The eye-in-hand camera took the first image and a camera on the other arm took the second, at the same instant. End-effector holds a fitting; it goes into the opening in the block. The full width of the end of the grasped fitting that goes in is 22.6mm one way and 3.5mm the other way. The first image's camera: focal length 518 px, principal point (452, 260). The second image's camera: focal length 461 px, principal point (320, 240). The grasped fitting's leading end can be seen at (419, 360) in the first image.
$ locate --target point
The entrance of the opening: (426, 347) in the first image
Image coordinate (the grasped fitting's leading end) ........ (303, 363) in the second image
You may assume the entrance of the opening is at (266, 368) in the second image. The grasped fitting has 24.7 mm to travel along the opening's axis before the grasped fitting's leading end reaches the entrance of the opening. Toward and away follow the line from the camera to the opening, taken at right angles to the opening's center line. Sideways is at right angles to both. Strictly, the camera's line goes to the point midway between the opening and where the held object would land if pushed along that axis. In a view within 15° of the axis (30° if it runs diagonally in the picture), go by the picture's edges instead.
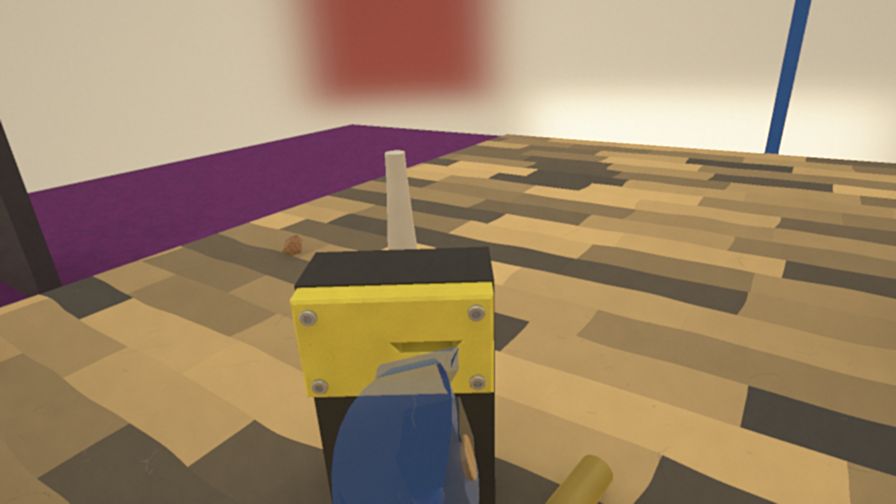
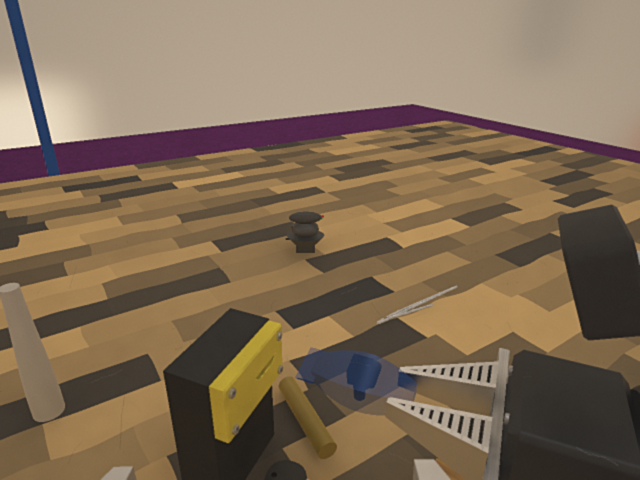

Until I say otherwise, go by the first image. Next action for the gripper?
Twist the fitting 14° clockwise, as seen from its back end. Shift the fitting 1.5 mm right and 11.9 mm to the far side. Then push it straight in.
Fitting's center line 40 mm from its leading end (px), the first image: (408, 476)
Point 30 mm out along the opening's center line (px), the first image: (420, 409)
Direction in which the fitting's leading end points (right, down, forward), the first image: [0.00, -0.40, 0.91]
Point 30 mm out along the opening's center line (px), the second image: (311, 382)
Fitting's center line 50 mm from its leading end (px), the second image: (388, 389)
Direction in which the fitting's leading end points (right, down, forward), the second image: [-0.92, -0.18, 0.35]
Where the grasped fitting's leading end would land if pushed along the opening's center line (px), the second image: (265, 352)
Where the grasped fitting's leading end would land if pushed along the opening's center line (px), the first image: (424, 315)
